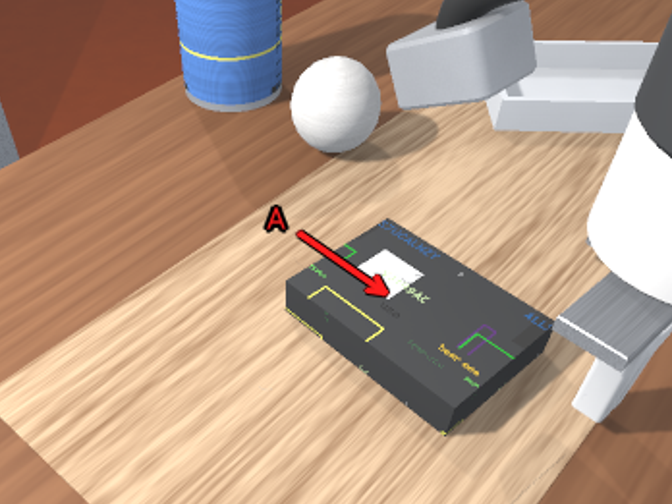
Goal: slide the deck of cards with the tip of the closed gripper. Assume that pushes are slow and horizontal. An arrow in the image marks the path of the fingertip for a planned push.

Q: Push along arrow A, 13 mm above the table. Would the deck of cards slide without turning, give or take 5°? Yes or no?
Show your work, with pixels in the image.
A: The push goes from (300, 233) to (384, 292).
In the image, it goes mostly right.
The center of mass is at (413, 316). Projected to the push's height, it's at (414, 311).
The push's line passes through the center of mass.
Pushing right, through the center of mass, slides it with almost no turn.
Answer: Yes
